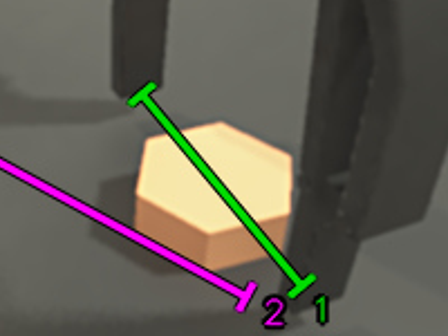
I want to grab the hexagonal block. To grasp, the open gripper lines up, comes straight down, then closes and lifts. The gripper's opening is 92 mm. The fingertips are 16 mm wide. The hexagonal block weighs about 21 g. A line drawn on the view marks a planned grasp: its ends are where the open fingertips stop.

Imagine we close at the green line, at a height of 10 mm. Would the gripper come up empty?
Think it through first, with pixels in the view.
Open fingertips: [141, 94] and [301, 286]
Way in: clear.
The fingers overlap it by 6 mm from their tips.
Width at the pads: 42 mm
Once gripped, the pads press on it head-on.
Weight: about 21 g
Center of mass: [212, 194], 2 mm horizontally from the middle of where it's gripped
The pads can hold that.
Answer: No
